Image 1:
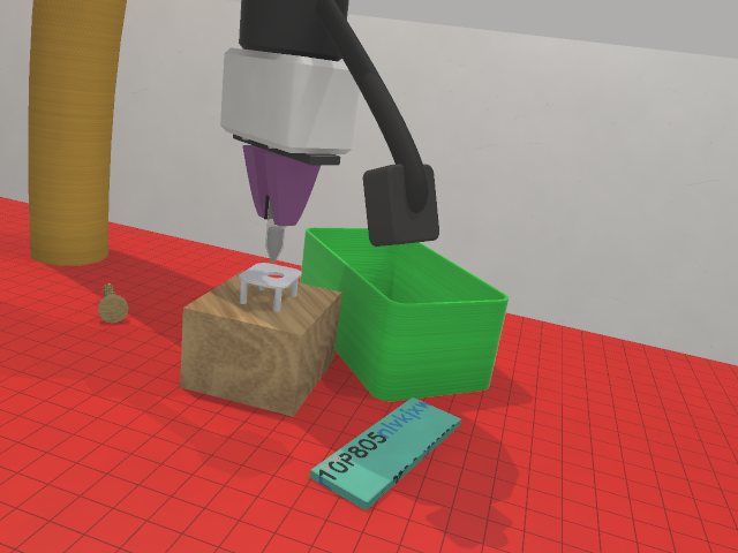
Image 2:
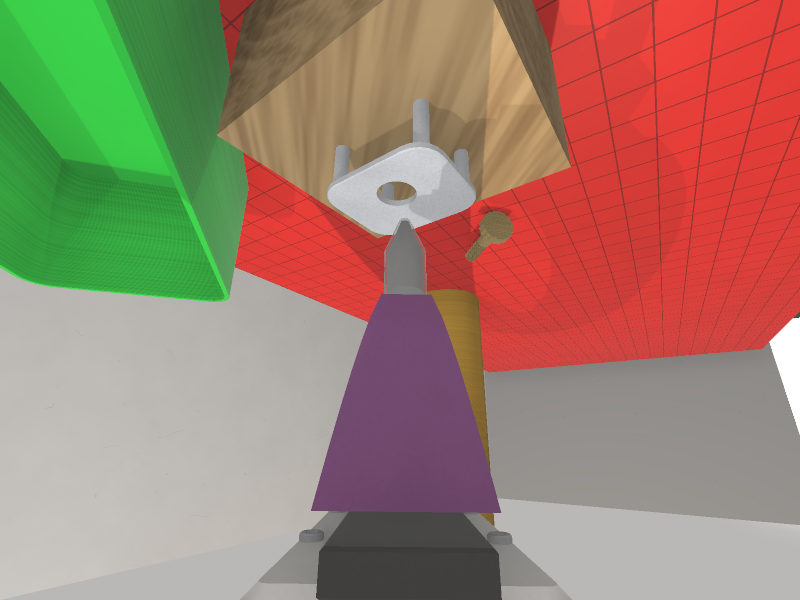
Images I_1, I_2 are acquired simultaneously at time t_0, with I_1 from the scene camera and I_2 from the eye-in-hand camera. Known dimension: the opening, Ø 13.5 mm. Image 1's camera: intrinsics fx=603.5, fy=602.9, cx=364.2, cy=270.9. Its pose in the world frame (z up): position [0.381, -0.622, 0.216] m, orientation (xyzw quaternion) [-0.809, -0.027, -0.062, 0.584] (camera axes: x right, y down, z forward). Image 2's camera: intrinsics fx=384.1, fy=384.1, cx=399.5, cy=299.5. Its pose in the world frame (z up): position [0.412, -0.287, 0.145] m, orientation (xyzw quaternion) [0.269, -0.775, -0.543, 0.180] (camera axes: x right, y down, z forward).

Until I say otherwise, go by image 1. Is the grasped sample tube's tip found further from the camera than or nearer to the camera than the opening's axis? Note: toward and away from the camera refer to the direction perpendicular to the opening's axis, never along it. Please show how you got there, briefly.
Image 1: tip at (272, 262), opening at (275, 274)
Image 2: tip at (404, 220), opening at (396, 194)
Let g be the gap along the axis, d the offset away from image 1's camera, and s the offset to the right in image 1
s ≈ -2.5 mm
In image 1 it looks 9.0 mm out along the axis: 0.94 g + 0.33 d = 9.0
In image 2 it looks 2.8 mm across the axis (right is positive): -0.53 d - 0.85 s = 2.8
Solving: g = 10.0 mm, d = -1.3 mm
Answer: Nearer
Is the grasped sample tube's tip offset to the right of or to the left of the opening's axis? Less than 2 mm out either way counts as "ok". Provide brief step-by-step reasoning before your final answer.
Tip at (272, 262), opening at (275, 274)
Gap along the axis ≈ 10.1 mm
Pushed straight in, it lands at (271, 275)
Its miss has a component of 3.4 px to the left
Scale that way ≈ 1.38 px/mm
Offset = 3.4 / 1.38 = 2.5 mm
Answer: Left
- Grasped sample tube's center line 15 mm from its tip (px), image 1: (274, 242)
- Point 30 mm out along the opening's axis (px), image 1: (278, 235)
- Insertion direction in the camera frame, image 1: [-0.13, 0.94, 0.31]
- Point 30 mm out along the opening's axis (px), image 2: (395, 276)
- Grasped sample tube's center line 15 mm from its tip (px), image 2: (405, 261)
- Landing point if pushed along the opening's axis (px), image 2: (405, 194)
